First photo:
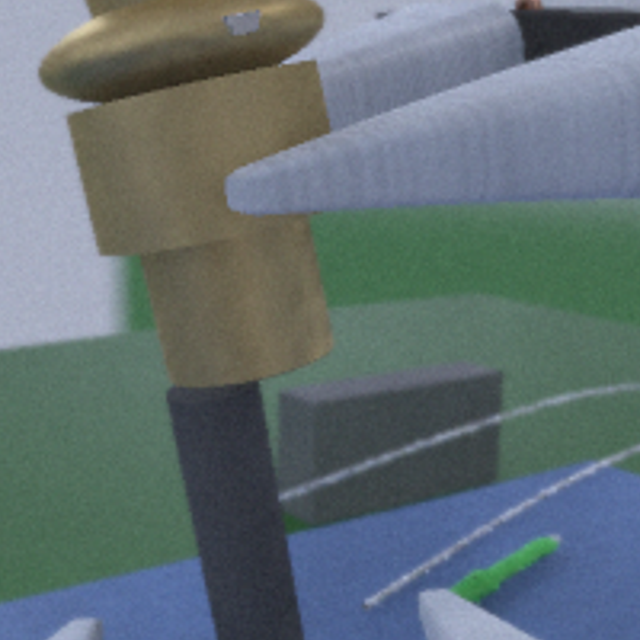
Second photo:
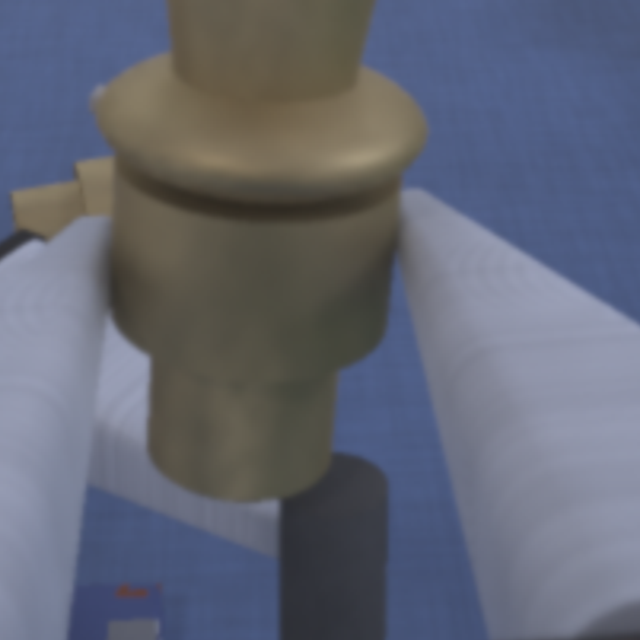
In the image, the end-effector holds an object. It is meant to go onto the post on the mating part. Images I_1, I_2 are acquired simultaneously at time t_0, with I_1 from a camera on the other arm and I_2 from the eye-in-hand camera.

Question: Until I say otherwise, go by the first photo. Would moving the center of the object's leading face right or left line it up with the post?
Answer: Left
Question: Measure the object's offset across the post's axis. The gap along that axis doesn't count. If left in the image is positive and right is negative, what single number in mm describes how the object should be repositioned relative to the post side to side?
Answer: +5.1 mm
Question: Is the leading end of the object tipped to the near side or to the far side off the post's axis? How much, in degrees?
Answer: Near side, 4°
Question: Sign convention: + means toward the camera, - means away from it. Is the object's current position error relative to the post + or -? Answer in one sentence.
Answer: The error is +.
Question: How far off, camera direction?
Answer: 8.4 mm too close to the camera.
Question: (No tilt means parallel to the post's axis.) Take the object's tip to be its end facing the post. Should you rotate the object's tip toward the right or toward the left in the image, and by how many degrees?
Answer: Toward the left, 2°
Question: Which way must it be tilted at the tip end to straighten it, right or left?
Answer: left
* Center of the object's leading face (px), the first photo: (251, 362)
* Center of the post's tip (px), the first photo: (212, 386)
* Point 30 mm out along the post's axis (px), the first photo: (166, 142)
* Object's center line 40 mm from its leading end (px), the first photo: (174, 13)
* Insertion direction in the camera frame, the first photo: [0.17, 0.91, 0.38]
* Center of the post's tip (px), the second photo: (333, 483)
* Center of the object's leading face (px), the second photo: (238, 448)
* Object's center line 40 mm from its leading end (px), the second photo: (264, 81)
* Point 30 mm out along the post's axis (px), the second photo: (335, 220)
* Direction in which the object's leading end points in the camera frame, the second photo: [-0.06, 0.95, 0.30]
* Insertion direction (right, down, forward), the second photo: [0.01, 0.95, 0.30]
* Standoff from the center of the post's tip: 4.6 mm
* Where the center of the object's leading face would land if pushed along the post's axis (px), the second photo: (239, 486)
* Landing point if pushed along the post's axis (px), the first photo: (258, 399)
